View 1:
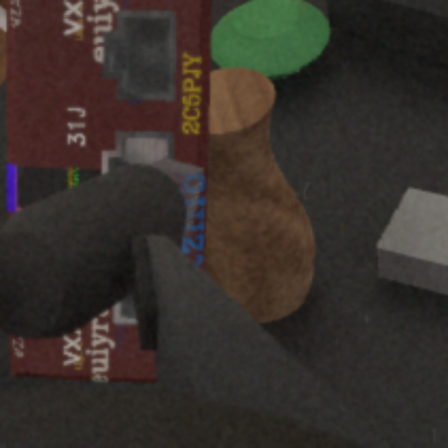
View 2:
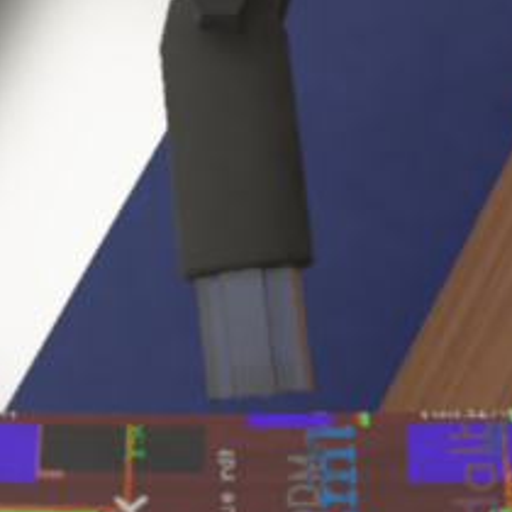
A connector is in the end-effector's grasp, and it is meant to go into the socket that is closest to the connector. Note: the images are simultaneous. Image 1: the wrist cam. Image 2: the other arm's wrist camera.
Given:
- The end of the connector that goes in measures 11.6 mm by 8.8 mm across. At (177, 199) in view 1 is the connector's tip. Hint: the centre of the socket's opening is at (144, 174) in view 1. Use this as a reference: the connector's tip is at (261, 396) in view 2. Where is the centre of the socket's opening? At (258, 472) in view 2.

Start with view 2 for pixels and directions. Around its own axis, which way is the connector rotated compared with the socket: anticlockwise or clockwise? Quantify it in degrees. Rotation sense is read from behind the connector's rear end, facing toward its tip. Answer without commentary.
clockwise, 10°

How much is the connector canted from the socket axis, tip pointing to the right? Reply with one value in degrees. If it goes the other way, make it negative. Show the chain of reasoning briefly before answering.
Tip at (261, 396)
30 mm back along its center line: (234, 152)
If it were straight, that would be at (262, 177)
The difference has a component of 26.6 px to the left
At about 7.9 px/mm, that's 26.6 / 7.9 = 3.4 mm
Its rear end leans asin(3.4 / 30) = 7° that way, so its tip points to the right
Answer: 7

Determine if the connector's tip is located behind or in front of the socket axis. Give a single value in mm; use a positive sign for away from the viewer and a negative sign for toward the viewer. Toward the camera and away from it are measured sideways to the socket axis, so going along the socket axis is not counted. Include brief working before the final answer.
View 2: tip at (261, 396), socket at (258, 472)
View 1: tip at (177, 199), socket at (144, 174)
Let g be the gap along the axis, d the offset away from view 2's camera, and s the offset to the right in view 2
s ≈ 0.4 mm
In view 2 it looks 9.2 mm out along the axis: 0.96 g - 0.28 d = 9.2
In view 1 it looks 5.5 mm across the axis (right is positive): 0.99 d + 0.17 s = 5.5
Solving: g = 11.2 mm, d = 5.5 mm
Answer: 5.5

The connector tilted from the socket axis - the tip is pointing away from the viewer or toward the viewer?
away
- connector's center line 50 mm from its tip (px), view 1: (22, 284)
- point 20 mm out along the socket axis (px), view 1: (136, 216)
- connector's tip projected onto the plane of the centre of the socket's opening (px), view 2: (261, 485)
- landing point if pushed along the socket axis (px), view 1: (178, 176)

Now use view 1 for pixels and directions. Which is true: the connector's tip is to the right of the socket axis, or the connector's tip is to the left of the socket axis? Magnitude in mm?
right, 5.5 mm

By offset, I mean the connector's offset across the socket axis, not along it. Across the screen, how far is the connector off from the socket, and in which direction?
5.5 mm to the right
